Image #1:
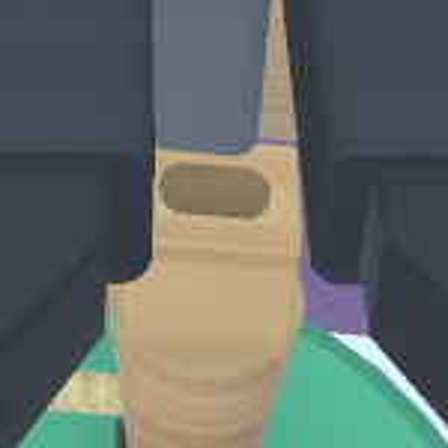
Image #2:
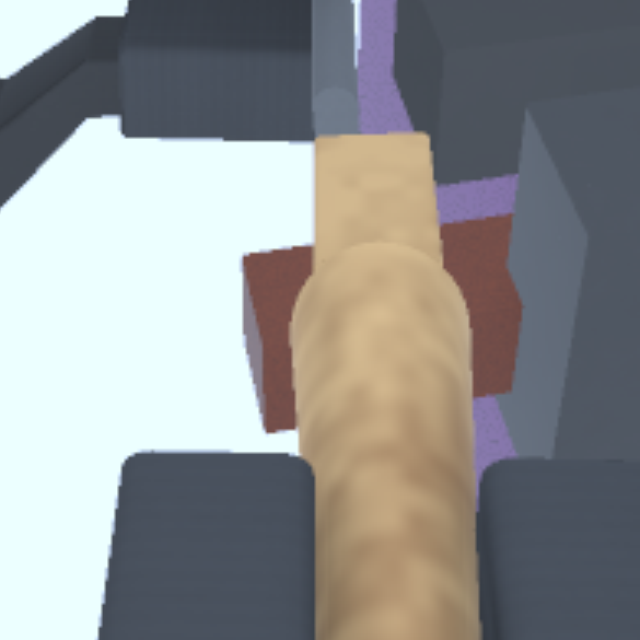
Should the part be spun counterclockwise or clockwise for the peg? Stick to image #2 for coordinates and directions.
Counterclockwise
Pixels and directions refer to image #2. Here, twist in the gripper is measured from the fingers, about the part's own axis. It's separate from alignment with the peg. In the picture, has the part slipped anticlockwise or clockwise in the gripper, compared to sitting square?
anticlockwise
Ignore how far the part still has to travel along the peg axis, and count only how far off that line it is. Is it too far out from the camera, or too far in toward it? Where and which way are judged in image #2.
Too far in toward the camera, 2 mm.
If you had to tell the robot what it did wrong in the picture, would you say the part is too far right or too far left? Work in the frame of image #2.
I'd say it's too far right.
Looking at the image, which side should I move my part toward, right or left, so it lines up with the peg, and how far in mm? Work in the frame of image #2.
Left, 3 mm
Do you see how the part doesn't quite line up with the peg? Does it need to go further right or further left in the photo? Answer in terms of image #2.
It needs to go further left.
